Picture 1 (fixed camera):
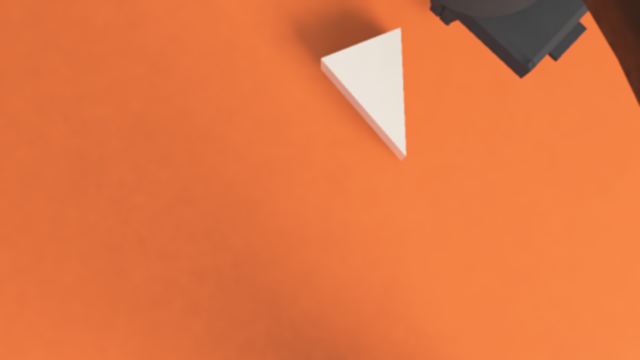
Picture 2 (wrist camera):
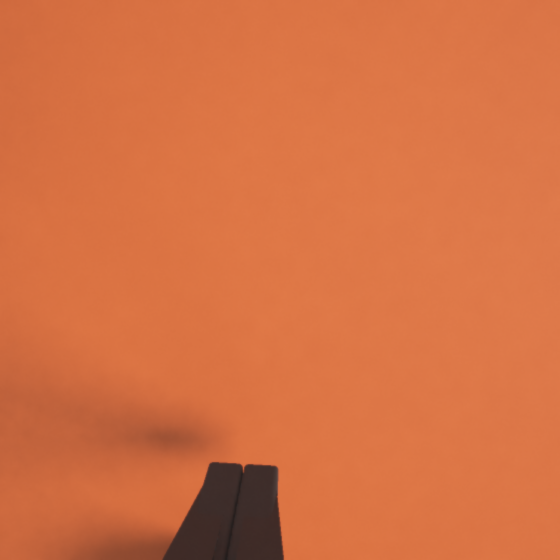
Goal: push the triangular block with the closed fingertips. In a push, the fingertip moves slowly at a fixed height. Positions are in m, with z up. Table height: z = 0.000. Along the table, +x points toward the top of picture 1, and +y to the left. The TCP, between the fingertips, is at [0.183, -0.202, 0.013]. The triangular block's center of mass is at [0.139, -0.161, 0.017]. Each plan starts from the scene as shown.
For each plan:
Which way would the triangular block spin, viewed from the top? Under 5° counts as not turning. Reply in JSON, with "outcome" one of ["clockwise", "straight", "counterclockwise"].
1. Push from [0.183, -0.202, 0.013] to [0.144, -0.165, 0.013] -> {"outcome": "counterclockwise"}
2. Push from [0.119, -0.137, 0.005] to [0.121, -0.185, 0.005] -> {"outcome": "counterclockwise"}
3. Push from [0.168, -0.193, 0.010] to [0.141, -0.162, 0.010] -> {"outcome": "counterclockwise"}
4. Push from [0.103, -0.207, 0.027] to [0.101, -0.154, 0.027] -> {"outcome": "clockwise"}
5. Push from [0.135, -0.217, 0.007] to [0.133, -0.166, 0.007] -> {"outcome": "clockwise"}
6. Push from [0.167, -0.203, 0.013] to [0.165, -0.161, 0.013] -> {"outcome": "counterclockwise"}
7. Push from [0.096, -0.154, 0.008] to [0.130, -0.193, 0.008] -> {"outcome": "counterclockwise"}
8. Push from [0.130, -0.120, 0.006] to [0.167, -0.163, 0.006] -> {"outcome": "clockwise"}
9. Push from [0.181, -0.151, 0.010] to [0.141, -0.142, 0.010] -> {"outcome": "counterclockwise"}
